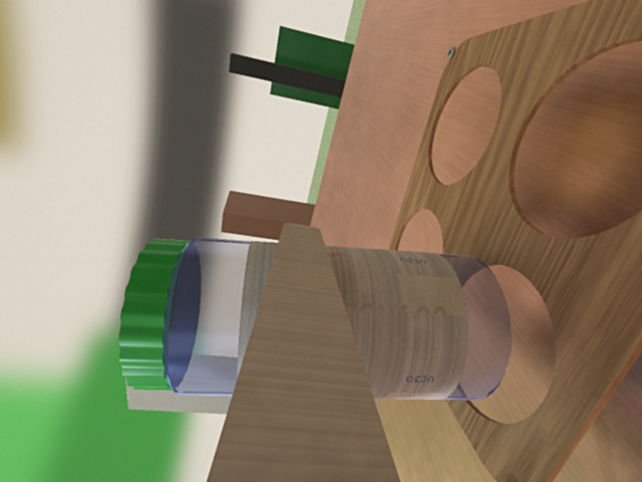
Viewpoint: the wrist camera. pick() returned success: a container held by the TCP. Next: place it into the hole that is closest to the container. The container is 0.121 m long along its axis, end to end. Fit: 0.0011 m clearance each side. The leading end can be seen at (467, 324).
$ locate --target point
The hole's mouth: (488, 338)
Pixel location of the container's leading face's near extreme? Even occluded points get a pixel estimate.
(511, 328)

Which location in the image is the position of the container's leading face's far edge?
(436, 321)

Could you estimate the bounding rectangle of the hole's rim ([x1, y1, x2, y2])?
[444, 264, 554, 423]

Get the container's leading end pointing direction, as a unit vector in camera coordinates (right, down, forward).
[0.99, 0.07, 0.11]

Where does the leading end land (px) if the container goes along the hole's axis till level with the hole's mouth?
(477, 325)

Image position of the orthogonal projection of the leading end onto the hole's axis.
(477, 337)

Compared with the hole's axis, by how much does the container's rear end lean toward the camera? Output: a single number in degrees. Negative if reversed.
-5

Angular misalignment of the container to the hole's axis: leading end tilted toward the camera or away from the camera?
Toward

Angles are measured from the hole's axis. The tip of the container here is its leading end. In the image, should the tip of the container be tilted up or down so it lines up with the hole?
down

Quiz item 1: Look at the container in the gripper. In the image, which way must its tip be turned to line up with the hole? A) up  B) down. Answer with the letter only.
B

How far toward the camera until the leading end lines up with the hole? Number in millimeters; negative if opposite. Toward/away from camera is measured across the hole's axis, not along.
+6.2

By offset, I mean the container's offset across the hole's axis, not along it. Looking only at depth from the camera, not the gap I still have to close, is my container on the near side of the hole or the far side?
It's on the far side.
